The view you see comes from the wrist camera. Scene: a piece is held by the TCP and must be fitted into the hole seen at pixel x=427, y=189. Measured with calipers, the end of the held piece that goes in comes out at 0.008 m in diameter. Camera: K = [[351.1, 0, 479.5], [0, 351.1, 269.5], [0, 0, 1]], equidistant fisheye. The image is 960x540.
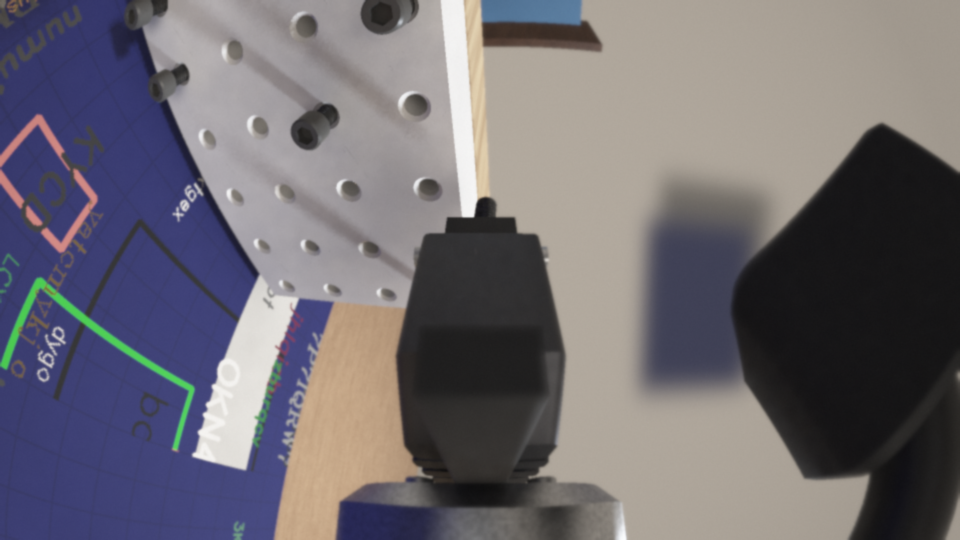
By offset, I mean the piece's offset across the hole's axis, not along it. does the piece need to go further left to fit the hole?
yes
